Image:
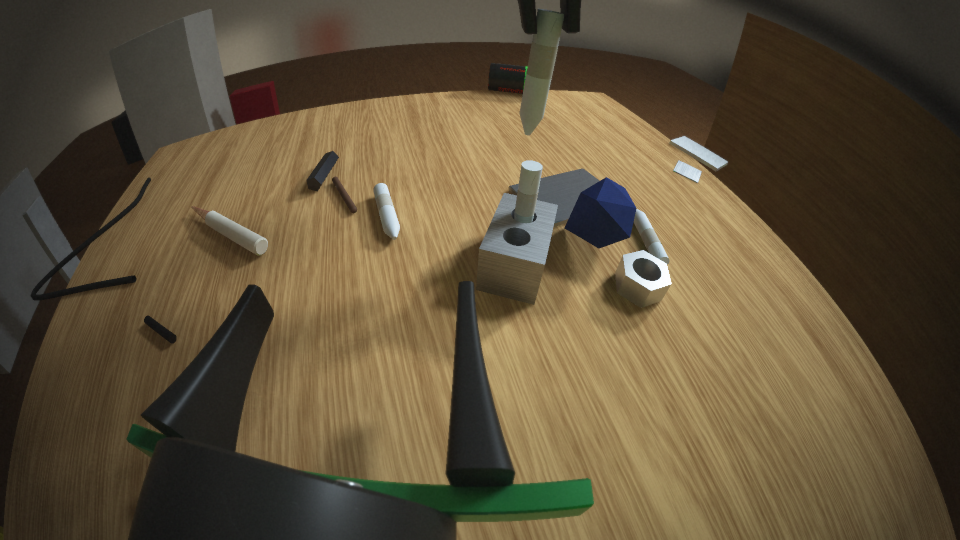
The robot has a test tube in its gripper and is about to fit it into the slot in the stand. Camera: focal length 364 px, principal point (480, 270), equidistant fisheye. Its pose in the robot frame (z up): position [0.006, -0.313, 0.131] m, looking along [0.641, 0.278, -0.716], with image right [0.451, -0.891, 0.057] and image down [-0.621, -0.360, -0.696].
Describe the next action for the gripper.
Swing the test tube's rear end 3° left, pivoting on its tip. Move the test tube 2.0 mm right and 10.4 mm towards the camera. Then slide it straight in.

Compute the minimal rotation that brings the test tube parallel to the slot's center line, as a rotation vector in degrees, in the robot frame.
[-3, -1, 0]

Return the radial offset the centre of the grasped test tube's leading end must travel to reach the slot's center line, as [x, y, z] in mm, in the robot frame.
[-9.4, -4.9, 0.0]
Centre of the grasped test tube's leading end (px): (527, 134)
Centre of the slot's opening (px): (516, 236)
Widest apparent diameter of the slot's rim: 28 px
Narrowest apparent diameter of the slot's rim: 18 px
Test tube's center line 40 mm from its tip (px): (546, 37)
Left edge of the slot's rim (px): (503, 234)
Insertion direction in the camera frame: [-0.06, 0.70, 0.72]
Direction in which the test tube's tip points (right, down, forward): [-0.11, 0.69, 0.72]
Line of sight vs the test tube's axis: 67°
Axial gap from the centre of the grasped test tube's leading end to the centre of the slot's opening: 44.9 mm
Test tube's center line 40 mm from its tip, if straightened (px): (540, 36)
